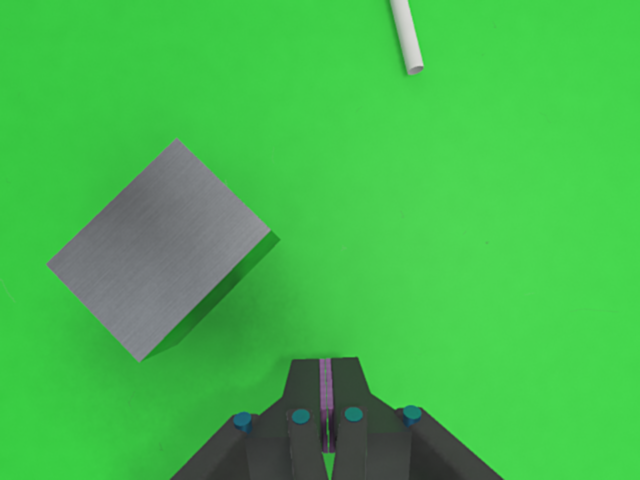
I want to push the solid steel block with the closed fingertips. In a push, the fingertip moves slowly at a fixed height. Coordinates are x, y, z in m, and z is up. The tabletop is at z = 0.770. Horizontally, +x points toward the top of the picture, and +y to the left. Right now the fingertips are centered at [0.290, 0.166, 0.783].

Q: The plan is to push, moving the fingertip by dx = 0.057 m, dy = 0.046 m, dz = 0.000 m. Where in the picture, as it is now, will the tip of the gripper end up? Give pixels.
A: [192, 209]

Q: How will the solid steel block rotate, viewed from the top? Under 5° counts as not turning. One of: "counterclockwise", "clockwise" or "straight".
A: counterclockwise

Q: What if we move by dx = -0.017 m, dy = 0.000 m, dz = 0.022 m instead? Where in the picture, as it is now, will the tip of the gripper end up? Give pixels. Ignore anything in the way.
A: [326, 463]
